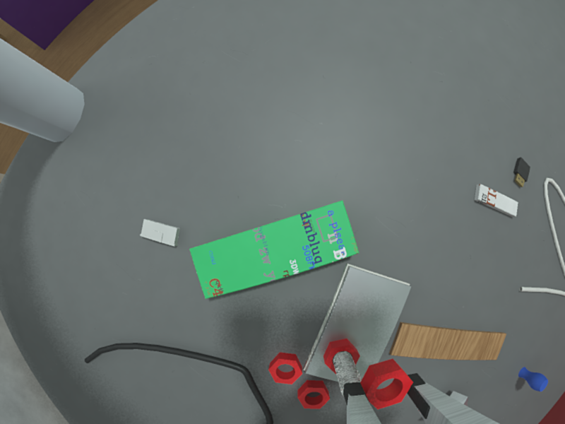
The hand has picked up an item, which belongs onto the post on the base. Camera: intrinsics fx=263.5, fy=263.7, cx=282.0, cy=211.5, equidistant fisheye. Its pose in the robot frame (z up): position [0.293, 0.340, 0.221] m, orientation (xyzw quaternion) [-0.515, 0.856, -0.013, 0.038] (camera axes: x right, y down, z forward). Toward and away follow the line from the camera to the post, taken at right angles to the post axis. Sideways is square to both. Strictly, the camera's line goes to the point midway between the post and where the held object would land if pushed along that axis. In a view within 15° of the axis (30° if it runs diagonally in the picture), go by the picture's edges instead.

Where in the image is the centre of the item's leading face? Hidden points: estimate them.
(382, 378)
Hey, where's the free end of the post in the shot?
(353, 390)
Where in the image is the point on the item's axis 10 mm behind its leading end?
(387, 386)
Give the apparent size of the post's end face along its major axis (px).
22
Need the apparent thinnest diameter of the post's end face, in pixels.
16
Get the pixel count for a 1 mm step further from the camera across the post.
1.1
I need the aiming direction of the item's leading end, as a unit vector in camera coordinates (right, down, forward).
[0.02, 0.04, 1.00]
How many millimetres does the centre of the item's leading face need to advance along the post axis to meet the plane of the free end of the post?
12 mm
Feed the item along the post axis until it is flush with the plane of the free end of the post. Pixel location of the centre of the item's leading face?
(376, 369)
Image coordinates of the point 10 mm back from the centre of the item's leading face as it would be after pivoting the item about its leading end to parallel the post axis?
(386, 386)
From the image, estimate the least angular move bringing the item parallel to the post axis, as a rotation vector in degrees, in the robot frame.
[-1, 2, 0]
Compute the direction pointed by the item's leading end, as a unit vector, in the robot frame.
[0.04, 0.02, -1.00]
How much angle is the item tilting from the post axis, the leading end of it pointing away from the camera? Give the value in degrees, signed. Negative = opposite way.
-2.2
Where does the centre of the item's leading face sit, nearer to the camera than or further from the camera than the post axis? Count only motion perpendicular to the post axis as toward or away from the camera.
nearer
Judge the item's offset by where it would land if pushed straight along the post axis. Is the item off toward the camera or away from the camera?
toward the camera
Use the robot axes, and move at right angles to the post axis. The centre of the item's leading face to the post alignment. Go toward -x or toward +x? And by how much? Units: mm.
8 mm -x
